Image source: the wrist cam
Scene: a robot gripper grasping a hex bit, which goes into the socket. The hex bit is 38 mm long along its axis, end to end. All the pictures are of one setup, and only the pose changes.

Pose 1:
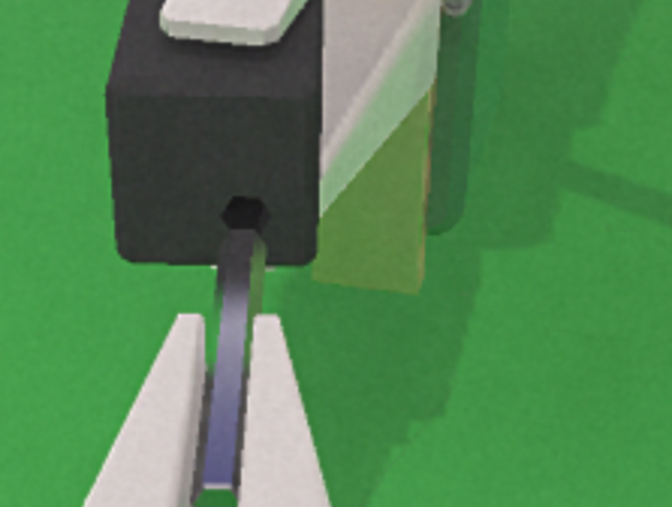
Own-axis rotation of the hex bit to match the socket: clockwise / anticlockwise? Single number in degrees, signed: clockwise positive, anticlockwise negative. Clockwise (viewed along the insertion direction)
0
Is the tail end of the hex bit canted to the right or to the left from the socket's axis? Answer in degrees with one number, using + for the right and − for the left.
0
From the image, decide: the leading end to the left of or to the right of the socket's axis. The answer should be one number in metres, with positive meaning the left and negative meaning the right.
0.000
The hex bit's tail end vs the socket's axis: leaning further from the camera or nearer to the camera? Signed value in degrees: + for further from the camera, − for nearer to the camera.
0
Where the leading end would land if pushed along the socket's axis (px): [246, 216]
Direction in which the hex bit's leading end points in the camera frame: [0.02, -0.60, 0.80]

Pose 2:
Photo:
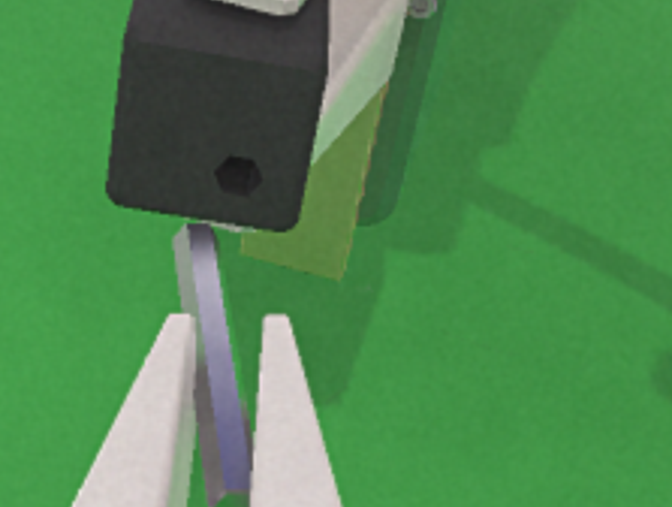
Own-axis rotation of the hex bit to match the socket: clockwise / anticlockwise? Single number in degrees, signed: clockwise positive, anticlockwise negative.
+1
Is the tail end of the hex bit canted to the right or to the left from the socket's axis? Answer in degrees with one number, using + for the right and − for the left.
+9
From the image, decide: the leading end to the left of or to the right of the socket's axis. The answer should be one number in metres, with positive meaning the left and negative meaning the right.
+0.003
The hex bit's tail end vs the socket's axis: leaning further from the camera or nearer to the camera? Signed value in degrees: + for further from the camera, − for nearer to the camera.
+1
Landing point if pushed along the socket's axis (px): [205, 170]
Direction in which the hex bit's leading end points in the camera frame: [-0.14, -0.62, 0.77]

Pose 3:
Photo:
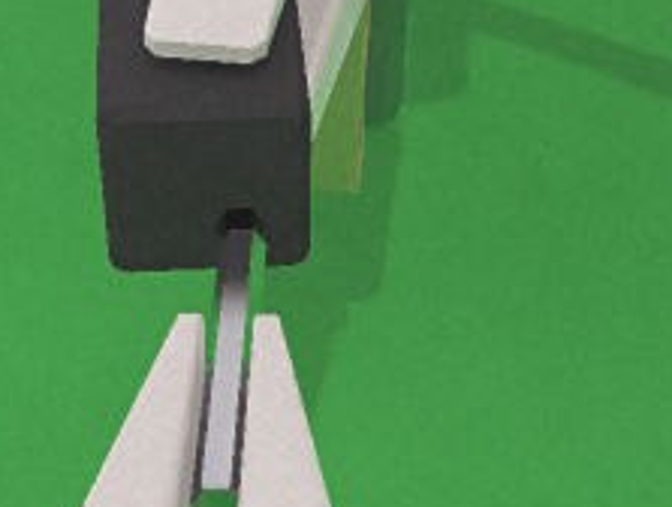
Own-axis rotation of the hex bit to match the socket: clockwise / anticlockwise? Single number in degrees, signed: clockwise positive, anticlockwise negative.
+2
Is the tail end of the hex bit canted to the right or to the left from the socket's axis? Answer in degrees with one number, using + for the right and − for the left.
-5
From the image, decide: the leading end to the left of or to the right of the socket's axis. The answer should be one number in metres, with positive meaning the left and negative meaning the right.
0.000
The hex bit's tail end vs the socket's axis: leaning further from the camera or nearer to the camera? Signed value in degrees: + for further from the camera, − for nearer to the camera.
-9
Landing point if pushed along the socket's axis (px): [240, 208]
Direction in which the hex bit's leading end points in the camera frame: [0.02, -0.60, 0.80]

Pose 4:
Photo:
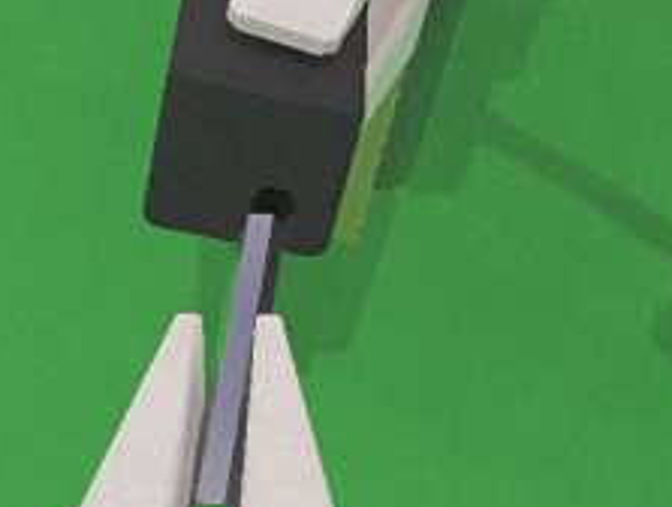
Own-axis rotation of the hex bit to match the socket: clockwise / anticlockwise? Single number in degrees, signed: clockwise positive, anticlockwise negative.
+12
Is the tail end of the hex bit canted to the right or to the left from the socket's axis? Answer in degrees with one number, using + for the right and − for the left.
-3
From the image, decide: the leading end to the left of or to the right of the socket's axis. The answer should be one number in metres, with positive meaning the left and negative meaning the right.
+0.001
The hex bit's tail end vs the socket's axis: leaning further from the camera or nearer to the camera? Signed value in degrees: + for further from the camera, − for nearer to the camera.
+1
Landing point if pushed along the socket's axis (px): [270, 143]
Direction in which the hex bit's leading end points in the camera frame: [0.08, -0.67, 0.74]
